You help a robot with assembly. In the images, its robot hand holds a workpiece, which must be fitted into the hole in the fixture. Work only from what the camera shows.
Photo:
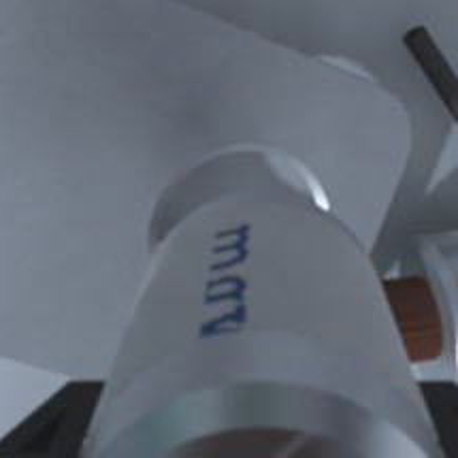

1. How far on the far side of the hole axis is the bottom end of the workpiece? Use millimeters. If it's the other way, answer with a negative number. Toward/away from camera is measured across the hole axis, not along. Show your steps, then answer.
Leading end at (261, 303), hole at (241, 236)
Gap along the axis ≈ 44.3 mm
Pushed straight in, it lands at (220, 184)
Its miss has a component of 56.2 px closer to the camera
Scale that way ≈ 4.4 px/mm
Offset = 56.2 / 4.4 = 12.8 mm
=> -12.8

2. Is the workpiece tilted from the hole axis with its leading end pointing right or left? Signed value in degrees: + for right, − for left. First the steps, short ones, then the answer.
Leading end at (261, 303)
20 mm back along its center line: (261, 407)
If it were straight, that would be at (296, 407)
The difference has a component of 34.0 px left
At about 9.18 px/mm, that's 34.0 / 9.18 = 3.7 mm
Its rear end leans asin(3.7 / 20) = 11° that way, so its leading end points right
=> 11

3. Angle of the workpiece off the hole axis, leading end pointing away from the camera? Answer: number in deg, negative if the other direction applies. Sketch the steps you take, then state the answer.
Leading end at (261, 303)
20 mm back along its center line: (261, 407)
If it were straight, that would be at (296, 407)
The difference has a component of 13.0 px closer to the camera
At about 8.36 px/mm, that's 13.0 / 8.36 = 1.6 mm
Its rear end leans asin(1.6 / 20) = 5° that way, so its leading end points farther from the camera
=> 5
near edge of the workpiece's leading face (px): (228, 203)
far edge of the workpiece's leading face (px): (294, 402)
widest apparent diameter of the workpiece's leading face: 209 px
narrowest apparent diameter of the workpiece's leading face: 207 px
